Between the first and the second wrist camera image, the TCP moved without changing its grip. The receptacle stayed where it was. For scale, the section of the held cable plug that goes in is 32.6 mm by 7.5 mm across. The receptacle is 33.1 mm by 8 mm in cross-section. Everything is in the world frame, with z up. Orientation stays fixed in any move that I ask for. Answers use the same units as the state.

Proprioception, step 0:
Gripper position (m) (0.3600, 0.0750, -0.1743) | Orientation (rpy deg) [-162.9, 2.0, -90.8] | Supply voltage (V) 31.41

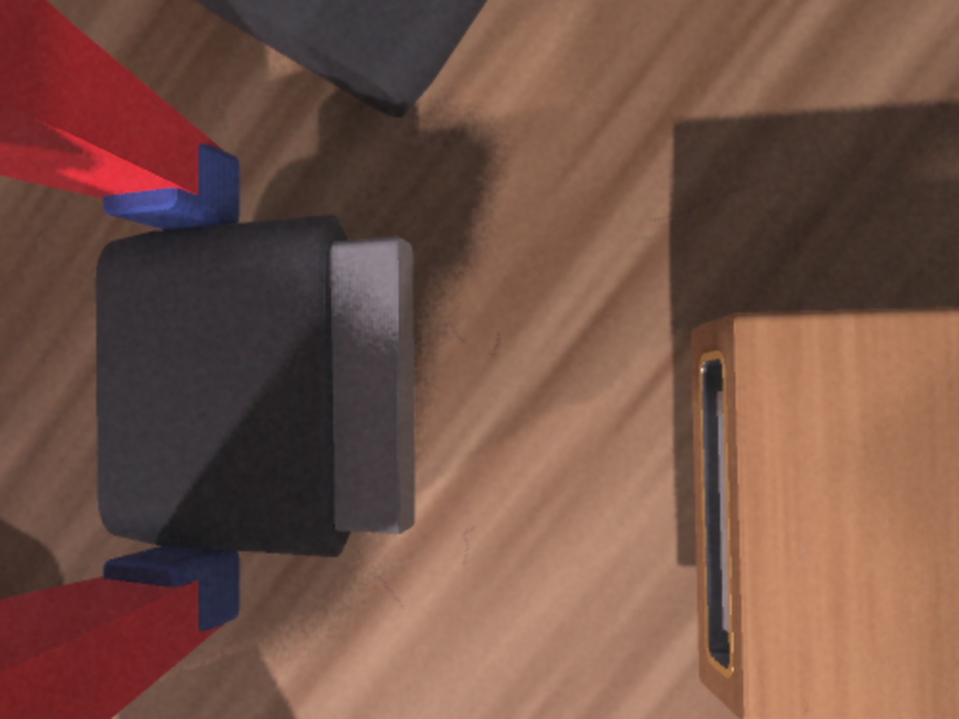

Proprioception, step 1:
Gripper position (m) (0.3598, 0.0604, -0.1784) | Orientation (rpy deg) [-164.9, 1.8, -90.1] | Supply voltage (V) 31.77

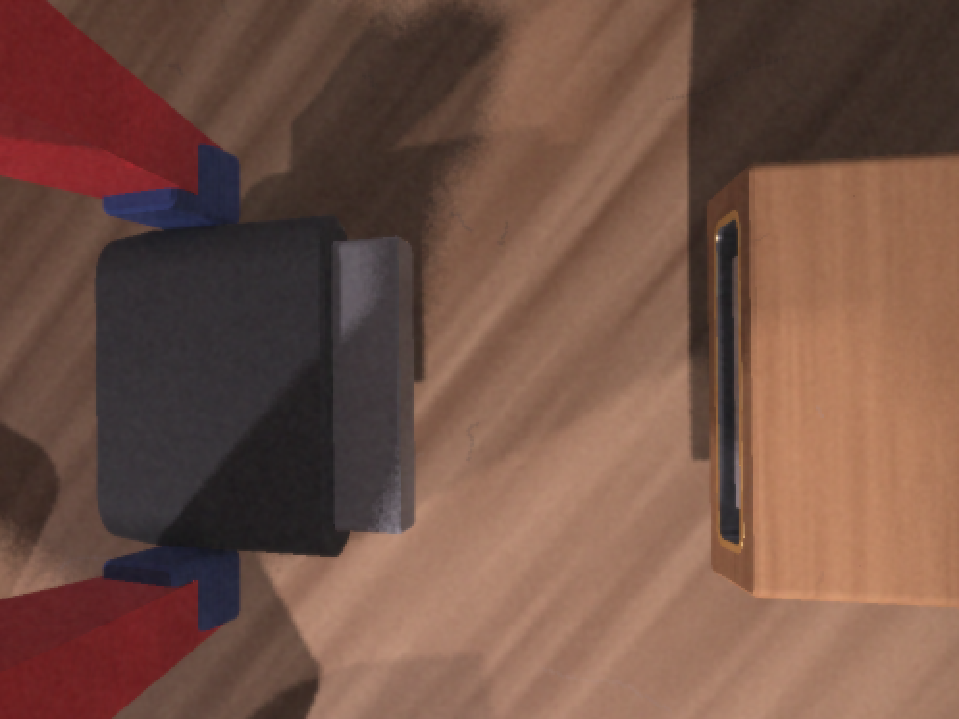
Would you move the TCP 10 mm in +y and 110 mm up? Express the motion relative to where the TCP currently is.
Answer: (0.0000, 0.0100, 0.1100)
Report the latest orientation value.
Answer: [-164.9, 1.8, -90.1]
